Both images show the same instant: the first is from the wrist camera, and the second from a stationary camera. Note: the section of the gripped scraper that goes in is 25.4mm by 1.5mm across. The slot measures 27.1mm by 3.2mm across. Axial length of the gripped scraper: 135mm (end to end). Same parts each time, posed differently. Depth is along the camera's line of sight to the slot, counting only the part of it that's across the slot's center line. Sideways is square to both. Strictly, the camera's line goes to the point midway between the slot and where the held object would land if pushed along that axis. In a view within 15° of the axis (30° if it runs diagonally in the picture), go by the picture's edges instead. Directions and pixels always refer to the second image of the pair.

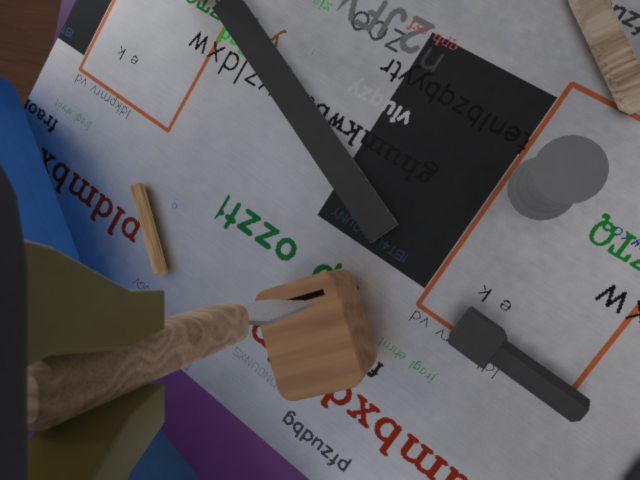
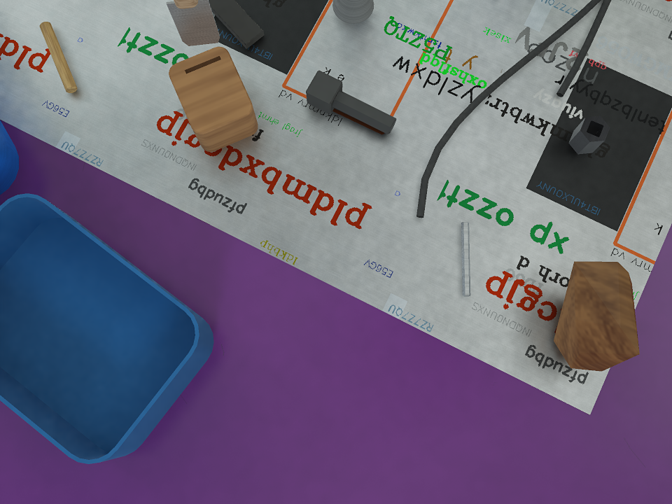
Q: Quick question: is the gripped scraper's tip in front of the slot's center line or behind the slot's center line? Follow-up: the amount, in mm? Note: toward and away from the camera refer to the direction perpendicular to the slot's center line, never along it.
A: Behind, 1 mm

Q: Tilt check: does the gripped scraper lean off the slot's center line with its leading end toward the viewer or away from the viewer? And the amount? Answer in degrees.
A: 0°

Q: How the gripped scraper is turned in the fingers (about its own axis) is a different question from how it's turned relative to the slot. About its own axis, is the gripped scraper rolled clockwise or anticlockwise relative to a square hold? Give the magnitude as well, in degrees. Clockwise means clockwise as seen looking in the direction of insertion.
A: 0°

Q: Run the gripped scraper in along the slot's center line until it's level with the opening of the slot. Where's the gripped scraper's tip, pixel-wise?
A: [209, 60]

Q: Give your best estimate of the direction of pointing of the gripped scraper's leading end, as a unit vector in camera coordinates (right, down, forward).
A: [0.00, 0.20, 0.98]

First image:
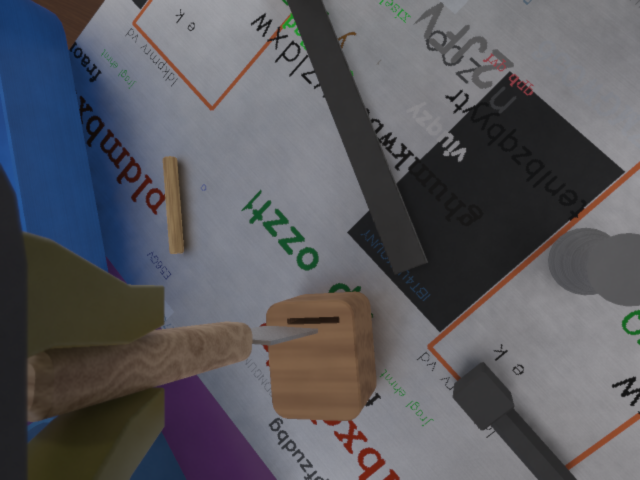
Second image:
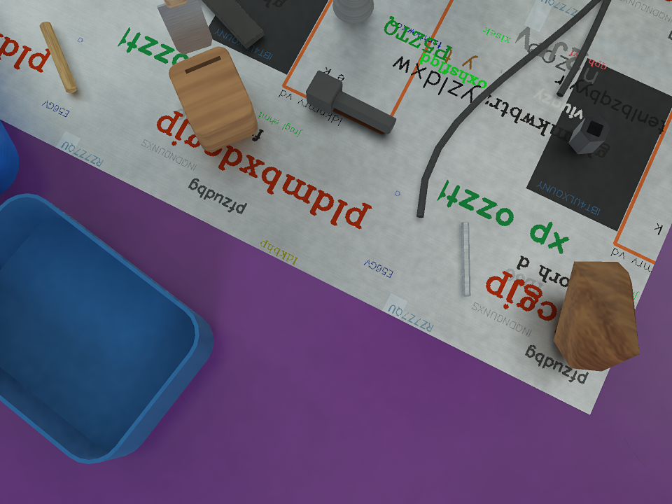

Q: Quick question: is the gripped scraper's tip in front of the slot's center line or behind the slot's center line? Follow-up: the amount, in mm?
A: 0 mm

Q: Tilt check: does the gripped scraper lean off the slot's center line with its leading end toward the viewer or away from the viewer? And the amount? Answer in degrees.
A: Toward, 6°

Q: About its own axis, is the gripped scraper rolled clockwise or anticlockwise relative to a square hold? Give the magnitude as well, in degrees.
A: 0°

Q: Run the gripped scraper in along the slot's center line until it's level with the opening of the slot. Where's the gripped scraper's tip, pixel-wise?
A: [202, 64]

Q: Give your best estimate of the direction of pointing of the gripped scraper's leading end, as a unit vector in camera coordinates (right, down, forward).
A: [0.05, 0.29, 0.96]

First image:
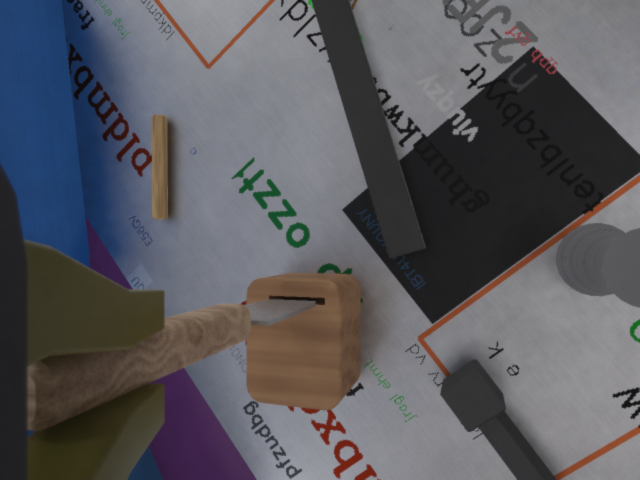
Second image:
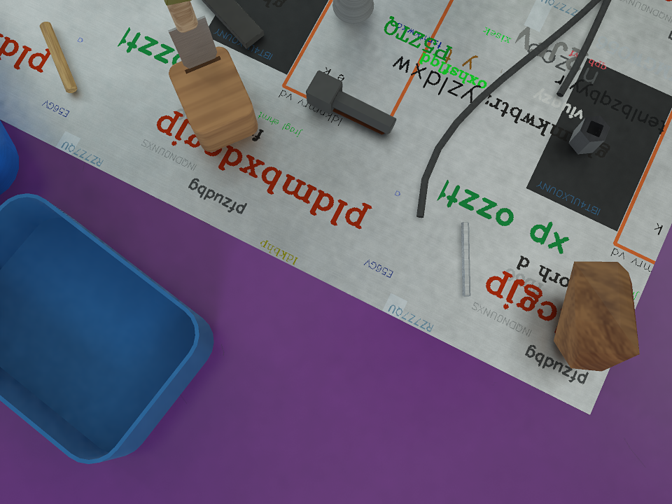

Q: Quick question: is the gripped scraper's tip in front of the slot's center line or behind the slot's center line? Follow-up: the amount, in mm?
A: 0 mm

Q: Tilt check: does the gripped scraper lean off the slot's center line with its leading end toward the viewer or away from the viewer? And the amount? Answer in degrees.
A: 0°

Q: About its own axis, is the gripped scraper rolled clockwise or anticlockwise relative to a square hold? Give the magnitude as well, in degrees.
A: 0°

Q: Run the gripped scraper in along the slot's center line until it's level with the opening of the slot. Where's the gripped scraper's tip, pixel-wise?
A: [202, 64]

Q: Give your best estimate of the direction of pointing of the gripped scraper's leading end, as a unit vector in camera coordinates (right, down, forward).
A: [0.00, 0.20, 0.98]

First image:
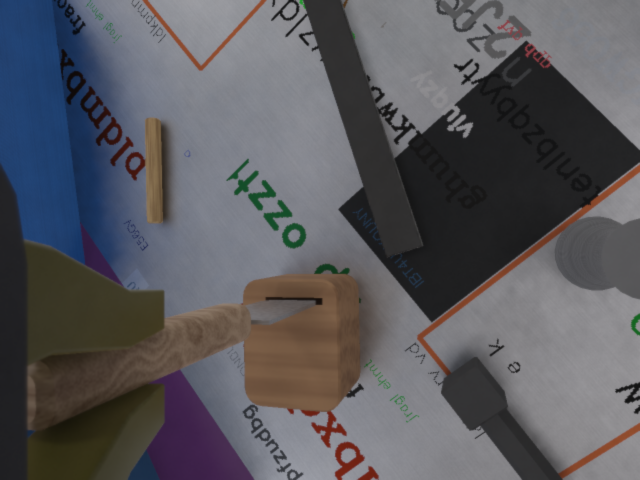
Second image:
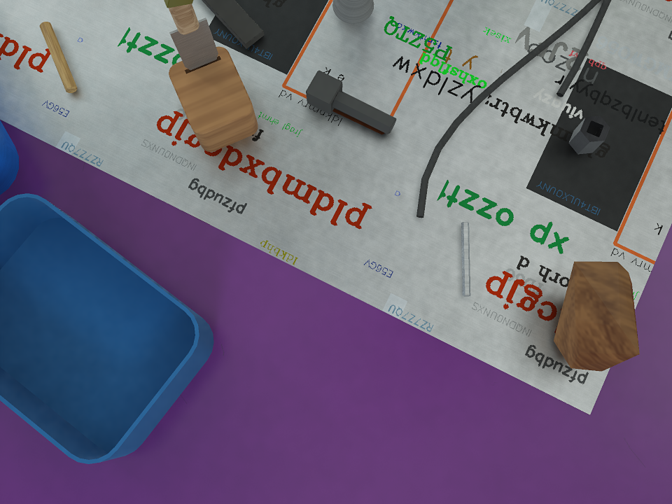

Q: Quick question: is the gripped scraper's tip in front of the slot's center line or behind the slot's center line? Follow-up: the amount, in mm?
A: 0 mm

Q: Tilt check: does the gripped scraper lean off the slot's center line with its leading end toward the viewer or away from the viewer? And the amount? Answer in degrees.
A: 0°

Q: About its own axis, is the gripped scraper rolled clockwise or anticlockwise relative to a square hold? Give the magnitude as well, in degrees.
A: Anticlockwise, 1°

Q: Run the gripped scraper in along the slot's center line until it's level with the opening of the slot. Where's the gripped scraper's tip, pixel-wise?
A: [203, 64]

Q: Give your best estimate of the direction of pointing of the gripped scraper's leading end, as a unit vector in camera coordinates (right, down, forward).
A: [0.00, 0.20, 0.98]
